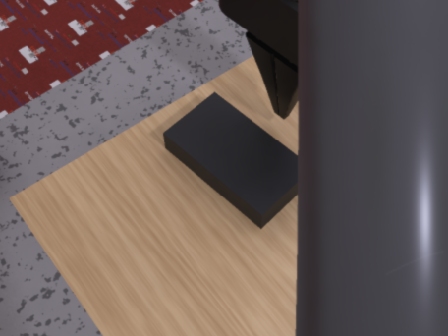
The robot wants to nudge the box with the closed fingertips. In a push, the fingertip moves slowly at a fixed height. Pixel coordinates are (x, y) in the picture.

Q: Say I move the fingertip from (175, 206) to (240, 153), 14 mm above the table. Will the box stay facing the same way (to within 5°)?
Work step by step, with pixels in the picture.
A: In the picture, it goes mostly right.
The center of mass is at (236, 157).
The push's line passes through the center of mass.
Pushing right, through the center of mass, slides it with almost no turn.
Answer: Yes.
